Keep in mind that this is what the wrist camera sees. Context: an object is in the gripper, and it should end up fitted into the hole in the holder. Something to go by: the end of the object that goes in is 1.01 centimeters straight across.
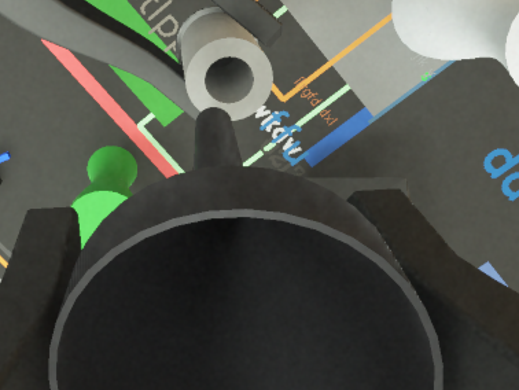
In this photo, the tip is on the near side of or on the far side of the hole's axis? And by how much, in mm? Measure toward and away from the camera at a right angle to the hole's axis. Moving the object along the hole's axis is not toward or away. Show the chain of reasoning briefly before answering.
Tip at (213, 124), hole at (229, 80)
Gap along the axis ≈ 8.8 mm
Pushed straight in, it lands at (210, 110)
Its miss has a component of 24.0 px to the far side
Scale that way ≈ 4.03 px/mm
Offset = 24.0 / 4.03 = 6.0 mm
So: 6.0 mm to the far side

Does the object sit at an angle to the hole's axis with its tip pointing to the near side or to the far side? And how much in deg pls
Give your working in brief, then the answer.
Tip at (213, 124)
50 mm back along its center line: (225, 241)
If it were straight, that would be at (243, 247)
The difference has a component of 10.7 px to the near side
At about 6.11 px/mm, that's 10.7 / 6.11 = 1.8 mm
Its rear end leans asin(1.8 / 50) = 2° that way, so its tip points to the far side
So: 2° to the far side

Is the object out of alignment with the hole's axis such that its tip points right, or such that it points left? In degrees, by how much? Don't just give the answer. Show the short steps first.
Tip at (213, 124)
50 mm back along its center line: (225, 241)
If it were straight, that would be at (243, 247)
The difference has a component of 15.3 px left
At about 6.92 px/mm, that's 15.3 / 6.92 = 2.2 mm
Its rear end leans asin(2.2 / 50) = 3° that way, so its tip points right
So: 3° right
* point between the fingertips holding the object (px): (212, 232)
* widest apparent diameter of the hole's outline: 49 px
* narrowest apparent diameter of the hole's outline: 46 px
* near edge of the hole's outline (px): (222, 57)
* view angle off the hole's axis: 18°
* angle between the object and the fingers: 5°
